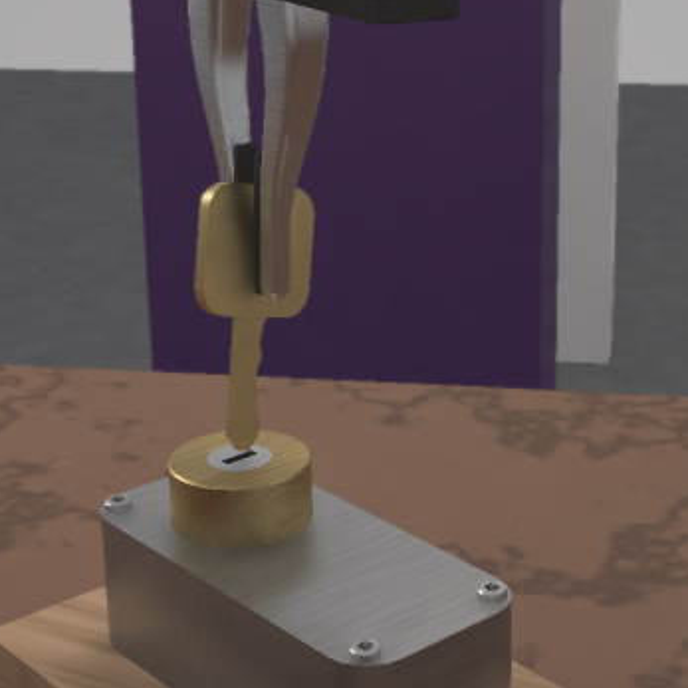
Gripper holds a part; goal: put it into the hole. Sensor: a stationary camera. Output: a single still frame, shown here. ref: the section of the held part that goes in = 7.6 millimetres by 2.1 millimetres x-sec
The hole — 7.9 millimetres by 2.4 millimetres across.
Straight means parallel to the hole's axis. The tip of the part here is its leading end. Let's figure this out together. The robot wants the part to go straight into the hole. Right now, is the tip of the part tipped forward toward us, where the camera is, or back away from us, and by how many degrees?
Forward toward us, 17 degrees.
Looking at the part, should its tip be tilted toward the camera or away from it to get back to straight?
away
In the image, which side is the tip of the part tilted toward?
Left
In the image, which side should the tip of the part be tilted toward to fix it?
Right
